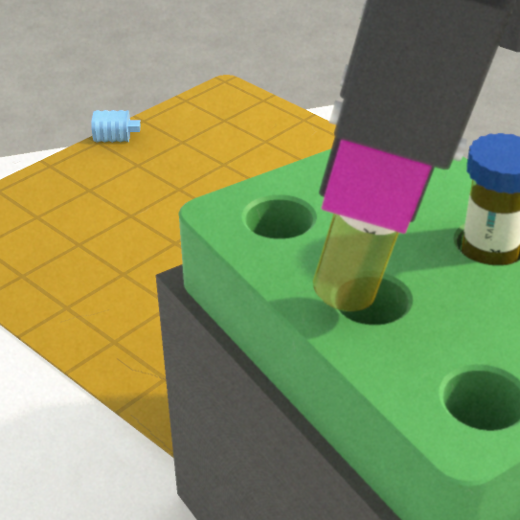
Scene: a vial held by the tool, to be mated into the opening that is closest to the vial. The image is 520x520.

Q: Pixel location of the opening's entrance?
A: (371, 297)

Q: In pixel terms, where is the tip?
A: (343, 290)

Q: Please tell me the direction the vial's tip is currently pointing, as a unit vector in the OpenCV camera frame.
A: [-0.24, 0.72, 0.65]

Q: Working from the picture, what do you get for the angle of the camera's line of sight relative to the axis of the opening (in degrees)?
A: 49 degrees

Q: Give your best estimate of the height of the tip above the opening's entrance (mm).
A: 7.1 mm

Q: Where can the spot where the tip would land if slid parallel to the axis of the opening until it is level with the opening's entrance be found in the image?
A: (342, 310)

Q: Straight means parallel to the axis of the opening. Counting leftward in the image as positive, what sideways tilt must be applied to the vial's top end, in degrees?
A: 12°

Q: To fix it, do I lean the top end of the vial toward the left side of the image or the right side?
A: Left side

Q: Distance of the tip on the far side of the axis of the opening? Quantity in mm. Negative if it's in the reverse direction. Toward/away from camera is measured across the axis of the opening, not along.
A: -6.5

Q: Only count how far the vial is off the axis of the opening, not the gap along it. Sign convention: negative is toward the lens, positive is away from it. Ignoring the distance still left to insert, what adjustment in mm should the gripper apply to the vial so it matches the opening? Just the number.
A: 6.5
